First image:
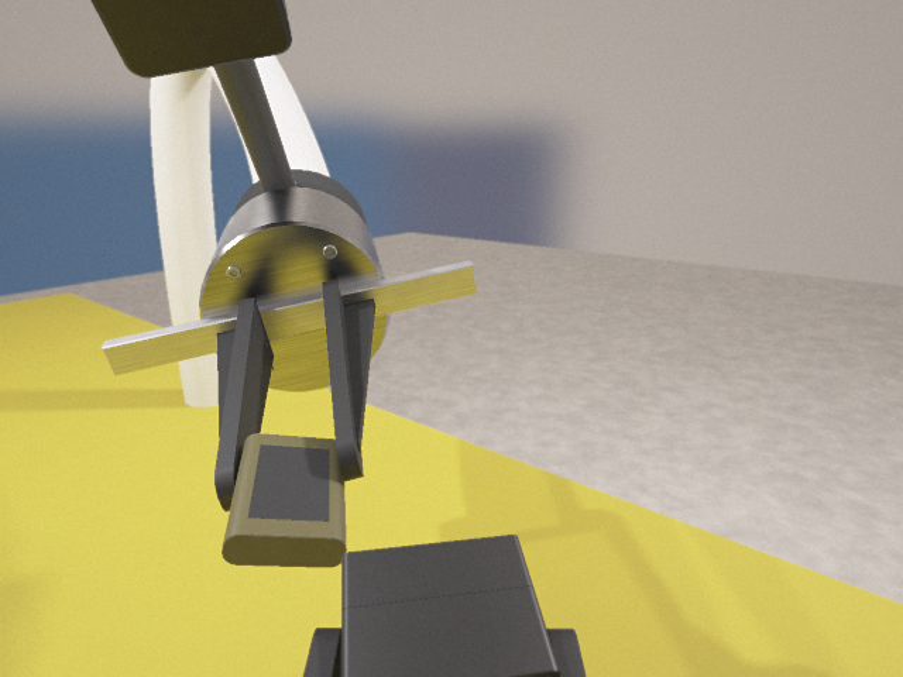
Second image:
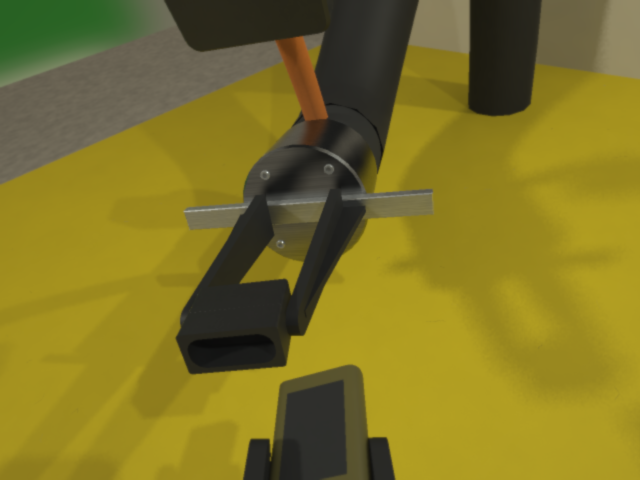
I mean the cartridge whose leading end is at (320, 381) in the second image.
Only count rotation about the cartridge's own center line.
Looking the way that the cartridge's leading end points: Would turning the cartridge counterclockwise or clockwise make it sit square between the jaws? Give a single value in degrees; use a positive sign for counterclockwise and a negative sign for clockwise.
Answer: -21

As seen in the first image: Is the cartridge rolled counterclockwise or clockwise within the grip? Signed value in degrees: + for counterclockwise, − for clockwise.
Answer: -21

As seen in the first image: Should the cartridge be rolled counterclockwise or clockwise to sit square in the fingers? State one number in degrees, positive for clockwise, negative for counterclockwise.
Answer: -21
